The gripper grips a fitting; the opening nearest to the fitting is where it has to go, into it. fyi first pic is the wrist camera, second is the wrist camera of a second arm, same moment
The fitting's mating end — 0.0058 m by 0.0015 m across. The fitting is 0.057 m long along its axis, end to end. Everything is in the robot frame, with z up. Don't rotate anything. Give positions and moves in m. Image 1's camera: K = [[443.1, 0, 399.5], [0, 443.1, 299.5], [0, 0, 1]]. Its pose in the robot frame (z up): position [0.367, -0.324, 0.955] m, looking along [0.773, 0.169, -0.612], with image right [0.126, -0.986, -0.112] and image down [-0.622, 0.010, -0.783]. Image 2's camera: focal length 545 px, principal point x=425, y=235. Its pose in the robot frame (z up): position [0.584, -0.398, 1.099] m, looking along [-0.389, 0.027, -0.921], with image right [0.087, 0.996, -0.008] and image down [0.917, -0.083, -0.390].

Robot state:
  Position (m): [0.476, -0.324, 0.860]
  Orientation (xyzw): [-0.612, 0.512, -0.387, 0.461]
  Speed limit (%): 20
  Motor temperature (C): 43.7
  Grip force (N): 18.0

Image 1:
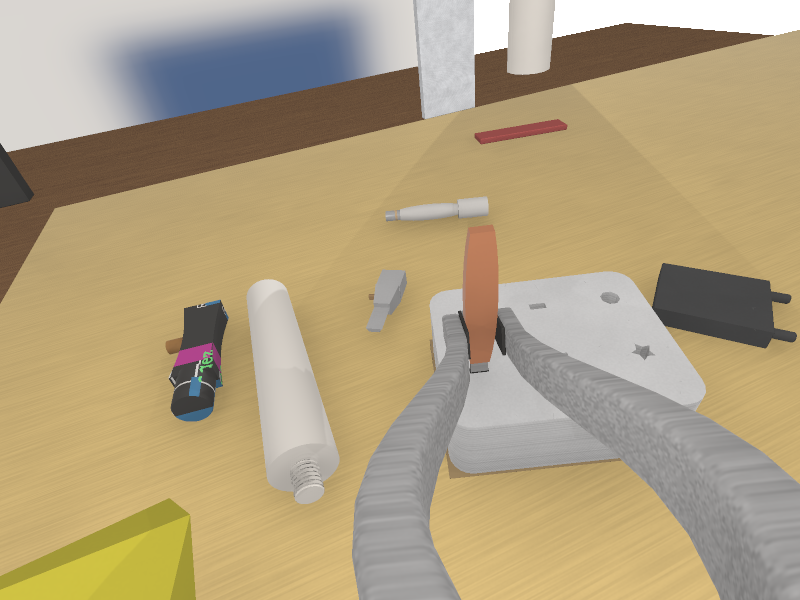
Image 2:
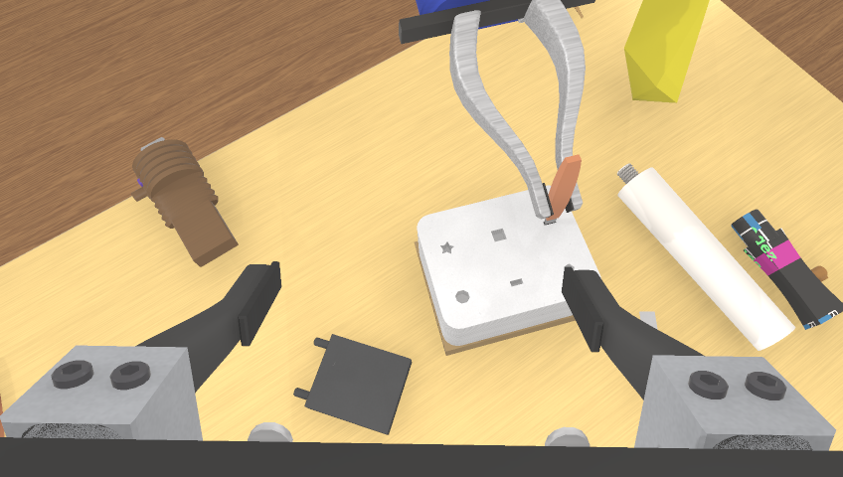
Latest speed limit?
20%

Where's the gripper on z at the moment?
0.860

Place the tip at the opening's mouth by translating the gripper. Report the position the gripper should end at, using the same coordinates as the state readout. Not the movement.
[0.476, -0.324, 0.860]
